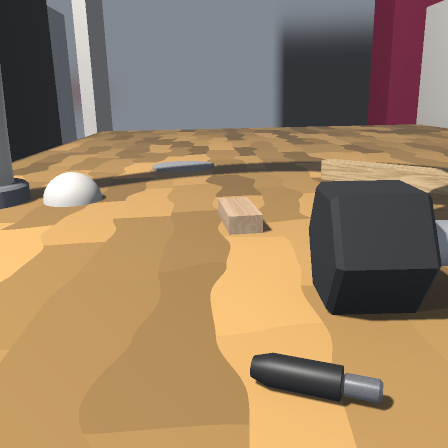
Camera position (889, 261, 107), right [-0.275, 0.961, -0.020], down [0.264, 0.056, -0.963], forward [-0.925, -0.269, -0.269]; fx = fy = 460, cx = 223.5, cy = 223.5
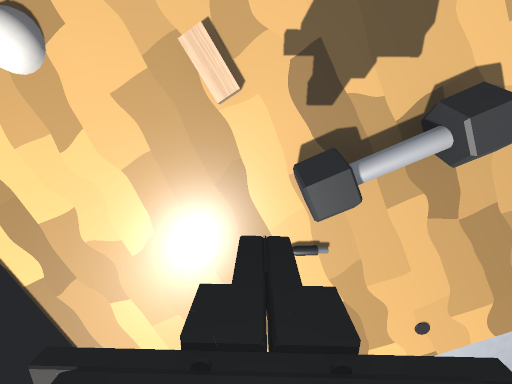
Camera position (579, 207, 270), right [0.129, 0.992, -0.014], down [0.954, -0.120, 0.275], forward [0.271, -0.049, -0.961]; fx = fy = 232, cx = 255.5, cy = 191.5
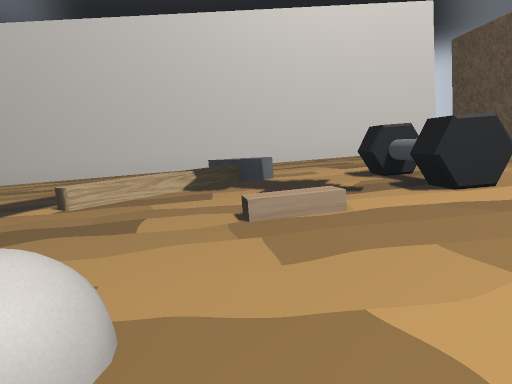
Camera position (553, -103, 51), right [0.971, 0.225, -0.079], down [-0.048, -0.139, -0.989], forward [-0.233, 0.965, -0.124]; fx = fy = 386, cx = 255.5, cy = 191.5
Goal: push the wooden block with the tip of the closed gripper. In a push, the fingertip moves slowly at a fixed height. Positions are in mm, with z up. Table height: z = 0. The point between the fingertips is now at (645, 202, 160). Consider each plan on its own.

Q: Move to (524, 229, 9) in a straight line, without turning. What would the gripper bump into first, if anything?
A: Nothing

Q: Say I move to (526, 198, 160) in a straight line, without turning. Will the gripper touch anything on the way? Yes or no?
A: No

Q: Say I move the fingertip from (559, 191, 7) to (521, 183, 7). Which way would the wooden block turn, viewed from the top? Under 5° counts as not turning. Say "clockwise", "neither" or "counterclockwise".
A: counterclockwise

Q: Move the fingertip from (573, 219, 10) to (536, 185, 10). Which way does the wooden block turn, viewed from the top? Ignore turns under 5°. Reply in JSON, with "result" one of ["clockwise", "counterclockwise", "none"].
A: {"result": "none"}

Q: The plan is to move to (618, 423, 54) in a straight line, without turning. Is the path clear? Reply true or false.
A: false

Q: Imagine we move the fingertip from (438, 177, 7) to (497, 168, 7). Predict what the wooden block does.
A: It slides, and turns counterclockwise by about 10° (seen from above).

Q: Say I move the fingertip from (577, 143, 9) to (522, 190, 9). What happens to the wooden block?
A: It slides, and turns counterclockwise by about 50° (seen from above).

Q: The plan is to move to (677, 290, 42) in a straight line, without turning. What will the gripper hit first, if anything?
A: The dumbbell

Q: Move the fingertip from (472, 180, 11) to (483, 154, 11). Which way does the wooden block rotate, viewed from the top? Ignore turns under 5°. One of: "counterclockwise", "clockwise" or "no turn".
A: counterclockwise
